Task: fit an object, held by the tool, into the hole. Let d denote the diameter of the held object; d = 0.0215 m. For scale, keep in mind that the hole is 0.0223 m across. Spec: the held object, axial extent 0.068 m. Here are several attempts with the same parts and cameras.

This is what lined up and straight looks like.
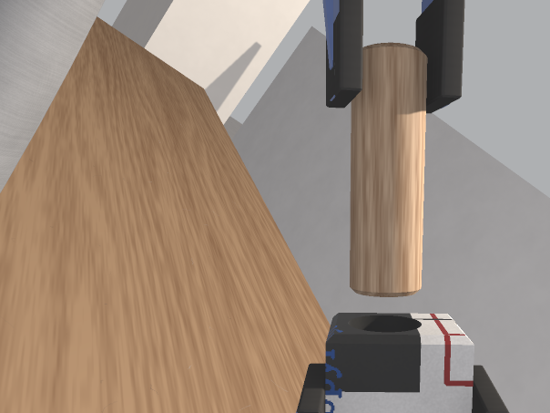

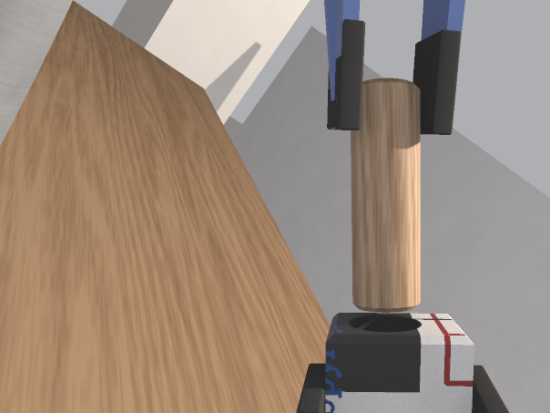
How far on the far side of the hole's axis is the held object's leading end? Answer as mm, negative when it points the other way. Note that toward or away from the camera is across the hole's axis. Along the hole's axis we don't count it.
9

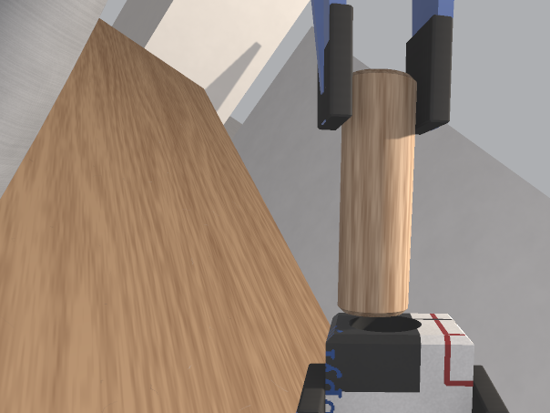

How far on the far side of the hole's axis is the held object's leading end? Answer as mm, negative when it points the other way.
1

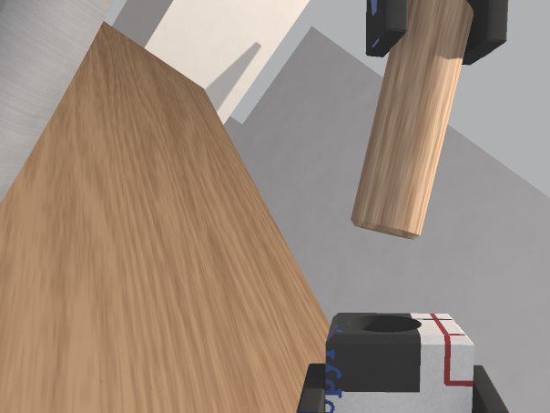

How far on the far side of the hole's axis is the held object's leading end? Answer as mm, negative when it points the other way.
2

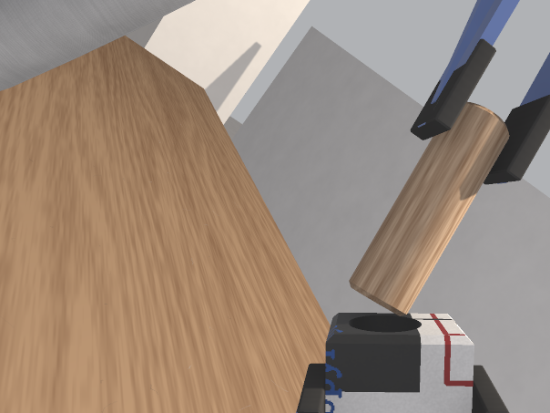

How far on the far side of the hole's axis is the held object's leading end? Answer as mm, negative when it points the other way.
9

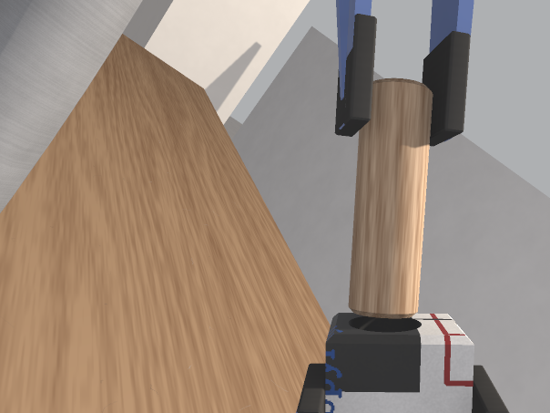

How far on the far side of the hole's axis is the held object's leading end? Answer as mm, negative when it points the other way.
3

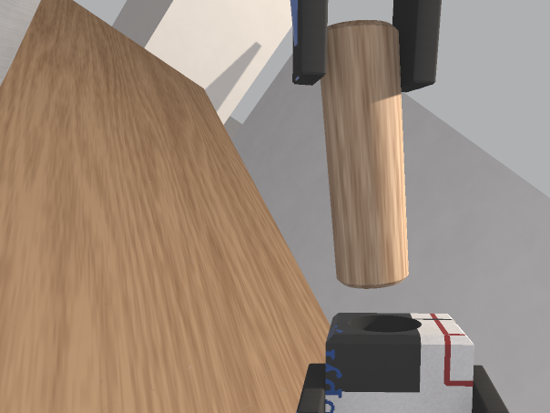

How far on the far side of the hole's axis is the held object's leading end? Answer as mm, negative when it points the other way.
-1
